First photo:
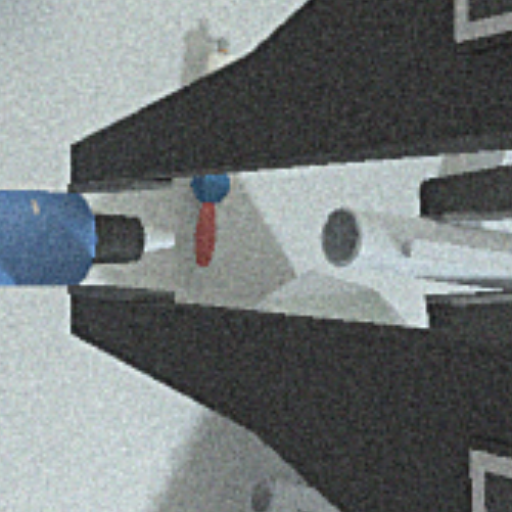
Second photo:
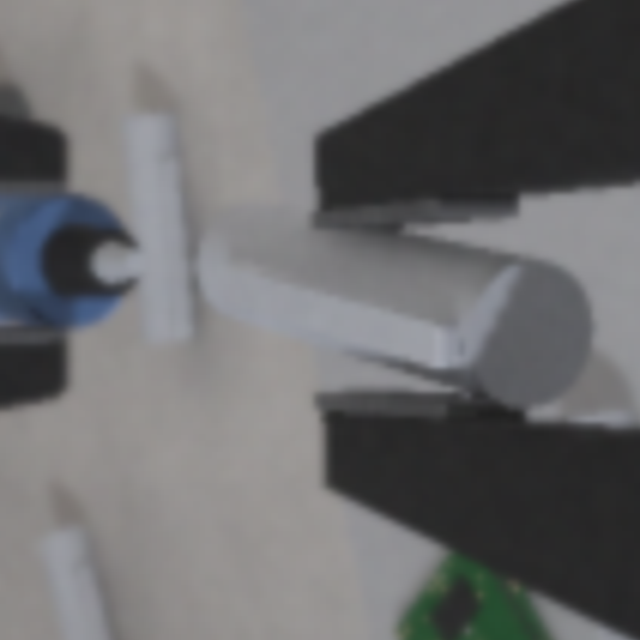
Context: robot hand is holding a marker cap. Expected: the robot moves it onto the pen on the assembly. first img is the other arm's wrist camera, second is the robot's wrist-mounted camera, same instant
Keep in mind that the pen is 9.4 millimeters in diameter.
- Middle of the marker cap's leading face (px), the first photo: (340, 236)
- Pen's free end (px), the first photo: (171, 239)
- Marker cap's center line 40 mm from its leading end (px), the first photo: (501, 260)
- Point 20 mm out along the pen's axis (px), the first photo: (264, 240)
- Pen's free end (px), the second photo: (138, 263)
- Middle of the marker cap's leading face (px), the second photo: (248, 260)
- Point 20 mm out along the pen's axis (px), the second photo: (216, 266)
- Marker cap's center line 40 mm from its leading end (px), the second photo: (483, 321)
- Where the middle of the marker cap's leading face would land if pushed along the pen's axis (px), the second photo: (108, 256)
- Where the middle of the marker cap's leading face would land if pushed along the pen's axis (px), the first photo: (181, 234)
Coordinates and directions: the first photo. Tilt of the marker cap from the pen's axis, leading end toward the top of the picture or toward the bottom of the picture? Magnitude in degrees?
Up, 7°
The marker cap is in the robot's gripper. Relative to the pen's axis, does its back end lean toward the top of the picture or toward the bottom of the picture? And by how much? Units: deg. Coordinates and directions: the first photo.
Down, 7°
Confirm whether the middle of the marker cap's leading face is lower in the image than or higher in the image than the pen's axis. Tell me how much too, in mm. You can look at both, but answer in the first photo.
Higher, 0.9 mm
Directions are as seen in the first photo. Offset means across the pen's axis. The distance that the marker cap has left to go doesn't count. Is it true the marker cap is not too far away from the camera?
Yes
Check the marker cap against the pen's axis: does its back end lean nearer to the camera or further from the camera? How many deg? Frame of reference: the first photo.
Further, 1°
